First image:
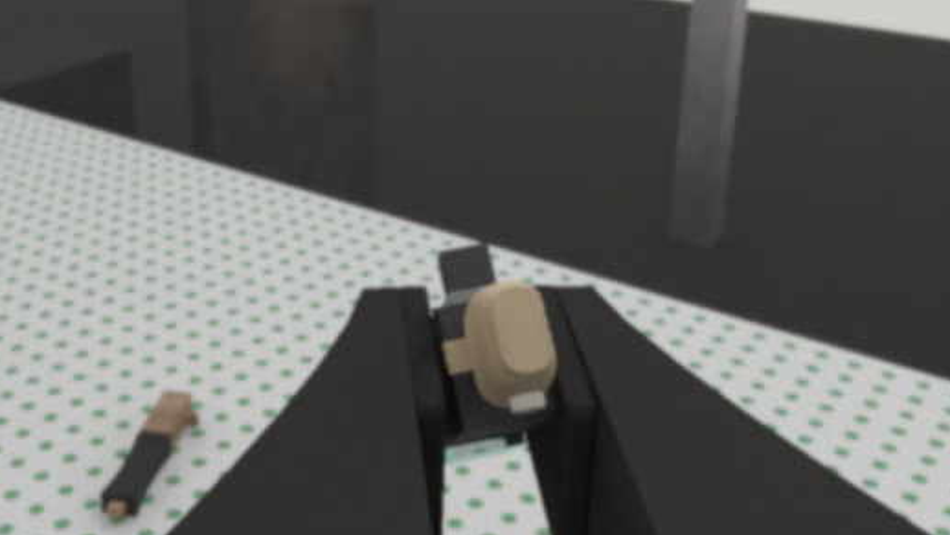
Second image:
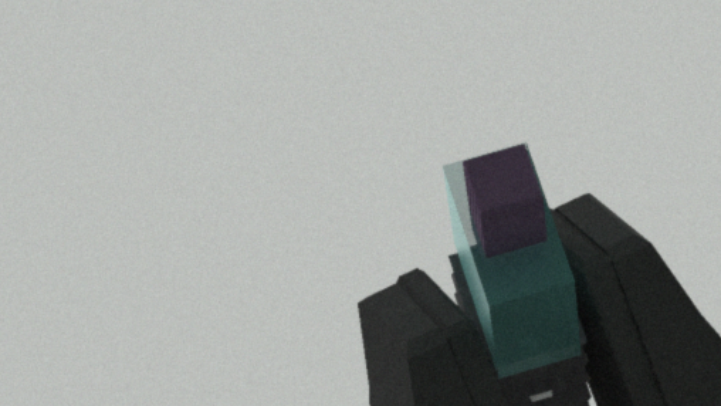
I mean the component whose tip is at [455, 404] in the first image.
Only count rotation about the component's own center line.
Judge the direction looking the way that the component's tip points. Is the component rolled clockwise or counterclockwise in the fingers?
Counterclockwise

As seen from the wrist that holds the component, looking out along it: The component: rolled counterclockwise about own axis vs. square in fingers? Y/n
Yes
